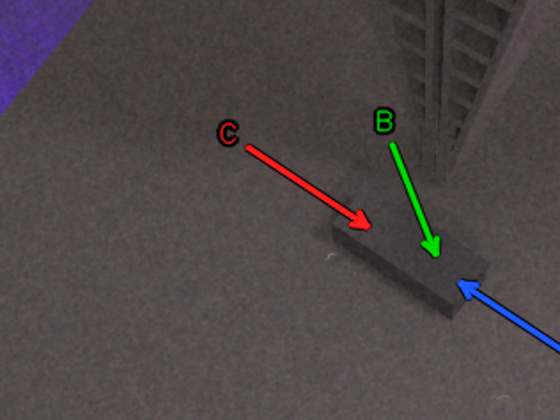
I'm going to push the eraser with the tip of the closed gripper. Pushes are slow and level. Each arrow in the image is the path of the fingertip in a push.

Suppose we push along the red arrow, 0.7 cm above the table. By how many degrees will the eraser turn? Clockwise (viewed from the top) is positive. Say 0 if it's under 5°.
0
